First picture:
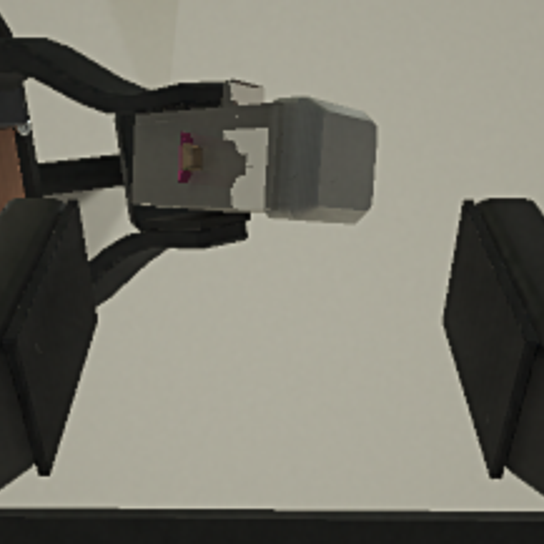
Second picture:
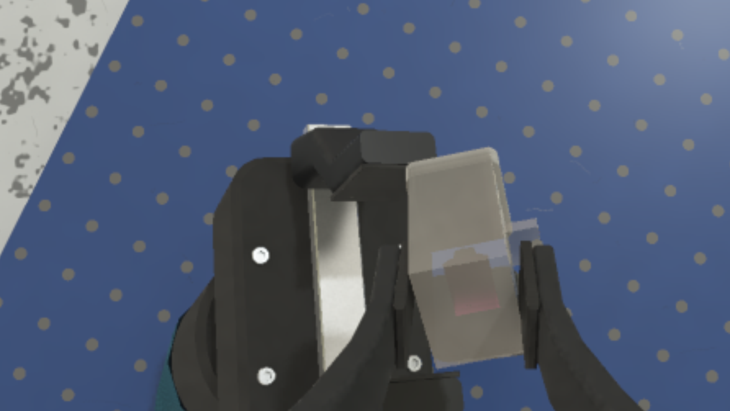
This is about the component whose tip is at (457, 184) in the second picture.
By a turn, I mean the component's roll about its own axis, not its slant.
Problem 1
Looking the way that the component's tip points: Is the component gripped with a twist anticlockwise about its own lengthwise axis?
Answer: Yes

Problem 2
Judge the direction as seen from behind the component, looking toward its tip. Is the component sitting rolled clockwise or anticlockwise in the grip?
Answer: Anticlockwise

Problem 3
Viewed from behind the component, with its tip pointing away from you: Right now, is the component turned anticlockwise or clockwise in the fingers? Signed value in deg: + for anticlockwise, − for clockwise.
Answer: +11

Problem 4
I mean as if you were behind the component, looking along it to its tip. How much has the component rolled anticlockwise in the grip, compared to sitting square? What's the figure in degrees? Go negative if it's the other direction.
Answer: +11
